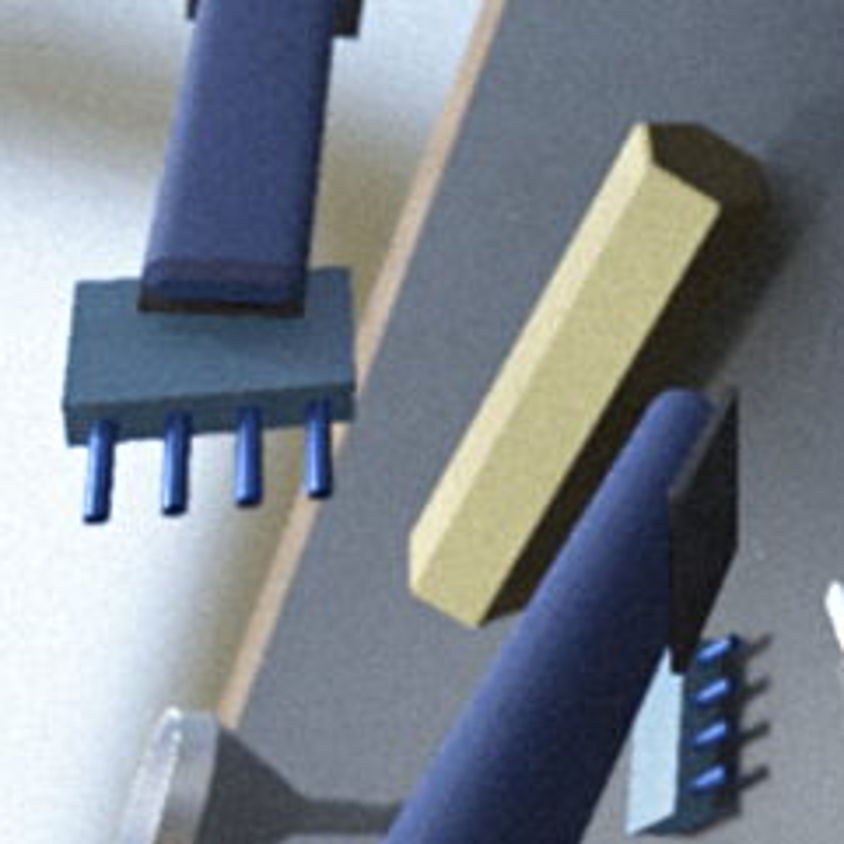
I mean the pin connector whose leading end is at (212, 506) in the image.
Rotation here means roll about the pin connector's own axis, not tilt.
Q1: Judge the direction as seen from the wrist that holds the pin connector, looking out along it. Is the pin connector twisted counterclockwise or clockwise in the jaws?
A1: Clockwise
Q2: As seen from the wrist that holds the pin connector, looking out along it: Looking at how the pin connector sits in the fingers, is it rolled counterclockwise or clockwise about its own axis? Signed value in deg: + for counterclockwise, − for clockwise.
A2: -4
